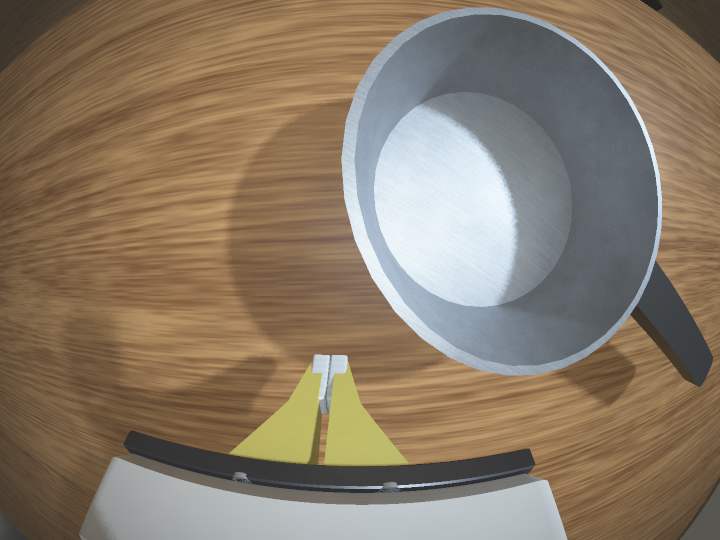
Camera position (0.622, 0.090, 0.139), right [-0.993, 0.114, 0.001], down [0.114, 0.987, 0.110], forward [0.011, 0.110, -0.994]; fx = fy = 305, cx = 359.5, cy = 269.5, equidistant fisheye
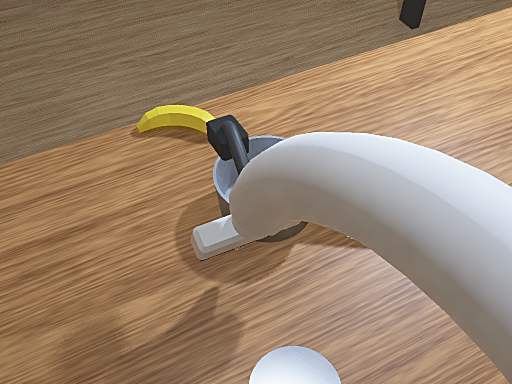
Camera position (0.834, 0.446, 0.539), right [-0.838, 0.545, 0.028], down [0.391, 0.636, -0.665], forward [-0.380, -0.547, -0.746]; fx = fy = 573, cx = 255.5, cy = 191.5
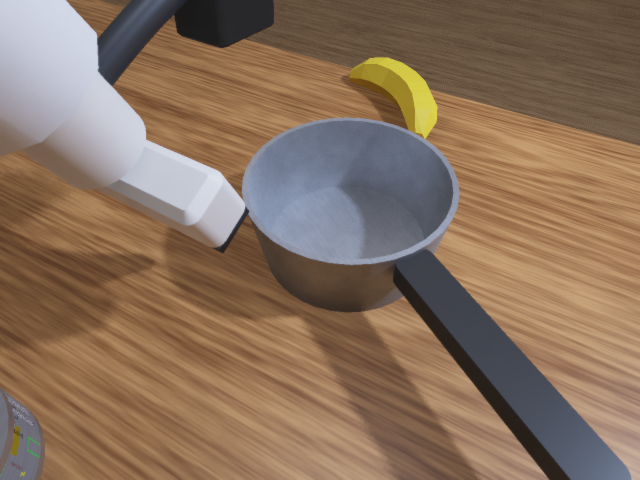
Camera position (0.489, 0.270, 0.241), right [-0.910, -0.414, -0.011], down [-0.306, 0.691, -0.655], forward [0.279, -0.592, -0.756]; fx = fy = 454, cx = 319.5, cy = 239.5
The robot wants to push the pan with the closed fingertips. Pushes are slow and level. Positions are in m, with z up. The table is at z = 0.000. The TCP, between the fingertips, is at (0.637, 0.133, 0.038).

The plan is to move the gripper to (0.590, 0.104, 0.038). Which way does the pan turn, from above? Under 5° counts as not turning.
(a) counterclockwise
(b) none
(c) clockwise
b

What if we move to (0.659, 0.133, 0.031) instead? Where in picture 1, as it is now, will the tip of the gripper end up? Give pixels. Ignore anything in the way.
(277, 359)

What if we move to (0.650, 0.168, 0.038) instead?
(314, 441)

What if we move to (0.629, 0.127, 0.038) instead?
(351, 345)
